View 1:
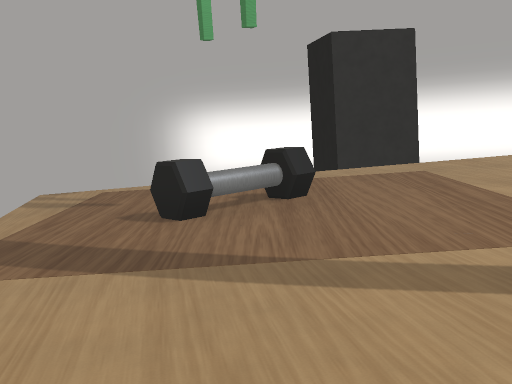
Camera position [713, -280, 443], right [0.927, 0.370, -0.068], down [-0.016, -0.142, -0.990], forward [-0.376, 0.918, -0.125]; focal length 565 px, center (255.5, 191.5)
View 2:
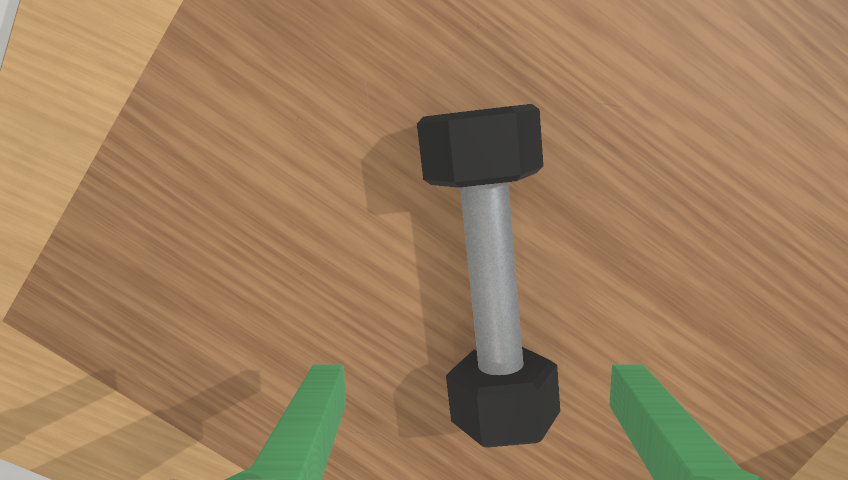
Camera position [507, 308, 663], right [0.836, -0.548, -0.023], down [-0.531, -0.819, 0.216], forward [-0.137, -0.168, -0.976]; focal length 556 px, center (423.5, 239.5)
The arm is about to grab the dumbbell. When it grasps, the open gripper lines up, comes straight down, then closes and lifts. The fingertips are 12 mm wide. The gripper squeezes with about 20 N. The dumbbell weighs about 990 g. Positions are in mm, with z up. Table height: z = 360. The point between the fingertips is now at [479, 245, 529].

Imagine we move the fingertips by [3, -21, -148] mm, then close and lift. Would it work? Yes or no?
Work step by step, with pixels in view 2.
Open fingertips: [418, 281] and [549, 280]
Their height above the table: 21 mm
Way in: clear.
The fingers overlap it by 17 mm from their tips.
Width at the pads: 24 mm
Once gripped, the pads press on it about 5° from head-on.
Weight: about 990 g
Center of mass: [492, 275], 5 mm horizontally from the middle of where it's gripped
The pads can hold that.
Answer: Yes

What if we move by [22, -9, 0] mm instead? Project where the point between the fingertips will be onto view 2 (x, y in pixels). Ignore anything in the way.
[565, 370]

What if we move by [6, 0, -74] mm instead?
[476, 288]

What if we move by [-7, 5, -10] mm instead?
[442, 366]
